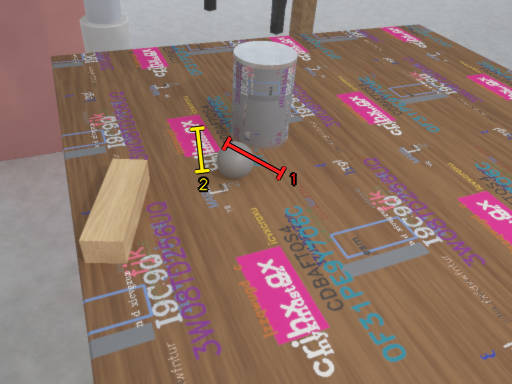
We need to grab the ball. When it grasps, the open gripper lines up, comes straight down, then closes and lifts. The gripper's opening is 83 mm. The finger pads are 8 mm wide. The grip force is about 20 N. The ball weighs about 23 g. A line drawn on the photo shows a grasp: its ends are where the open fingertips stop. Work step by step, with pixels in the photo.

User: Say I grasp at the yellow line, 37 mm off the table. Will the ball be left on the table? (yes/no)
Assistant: Open fingertips: [197, 128] and [202, 171]
Way in: clear.
Between the pads: nothing. They close 22 mm to the side of it.
Answer: yes
